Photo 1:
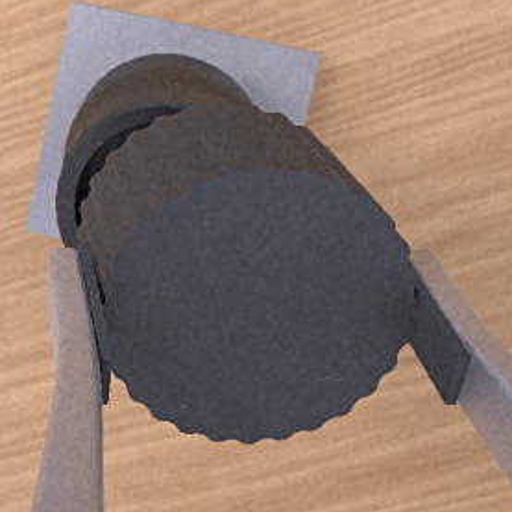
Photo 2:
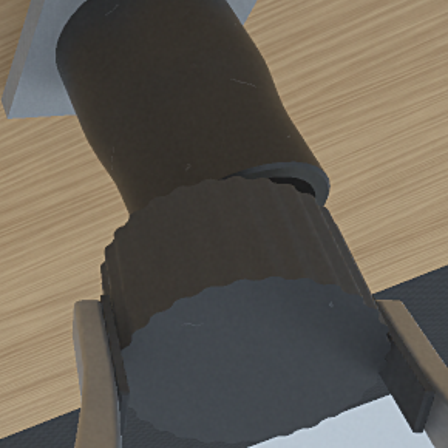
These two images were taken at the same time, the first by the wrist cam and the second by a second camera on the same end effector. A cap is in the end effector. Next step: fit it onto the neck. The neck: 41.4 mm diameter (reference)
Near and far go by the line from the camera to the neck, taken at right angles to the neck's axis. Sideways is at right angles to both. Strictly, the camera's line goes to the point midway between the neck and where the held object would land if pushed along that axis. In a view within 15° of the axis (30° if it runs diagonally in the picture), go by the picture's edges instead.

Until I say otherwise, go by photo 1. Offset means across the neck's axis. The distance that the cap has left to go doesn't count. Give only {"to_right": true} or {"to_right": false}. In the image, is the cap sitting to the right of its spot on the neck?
{"to_right": true}
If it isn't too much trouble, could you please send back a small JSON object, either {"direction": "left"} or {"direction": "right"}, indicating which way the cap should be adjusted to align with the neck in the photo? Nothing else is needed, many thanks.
{"direction": "left"}
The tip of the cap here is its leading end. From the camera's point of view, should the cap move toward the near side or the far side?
Toward the near side.
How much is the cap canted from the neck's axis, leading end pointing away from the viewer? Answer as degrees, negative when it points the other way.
-14.1
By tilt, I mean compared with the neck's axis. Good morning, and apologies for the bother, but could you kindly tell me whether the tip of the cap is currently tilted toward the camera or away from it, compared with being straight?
Toward
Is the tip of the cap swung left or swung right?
It's swung left.
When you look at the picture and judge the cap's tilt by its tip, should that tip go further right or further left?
The tip should go further right.
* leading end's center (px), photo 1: (214, 229)
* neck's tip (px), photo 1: (165, 211)
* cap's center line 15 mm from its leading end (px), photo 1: (239, 277)
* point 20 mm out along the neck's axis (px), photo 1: (164, 244)
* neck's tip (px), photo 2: (239, 225)
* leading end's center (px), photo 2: (218, 265)
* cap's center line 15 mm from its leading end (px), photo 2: (237, 325)
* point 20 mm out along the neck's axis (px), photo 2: (284, 310)
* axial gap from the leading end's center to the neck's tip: 7.9 mm
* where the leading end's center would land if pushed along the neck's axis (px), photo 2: (203, 232)
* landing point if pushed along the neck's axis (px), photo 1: (212, 216)
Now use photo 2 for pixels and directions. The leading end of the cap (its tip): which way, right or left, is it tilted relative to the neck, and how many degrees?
Right, 6.5°
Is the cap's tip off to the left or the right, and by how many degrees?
The right, 6.5°
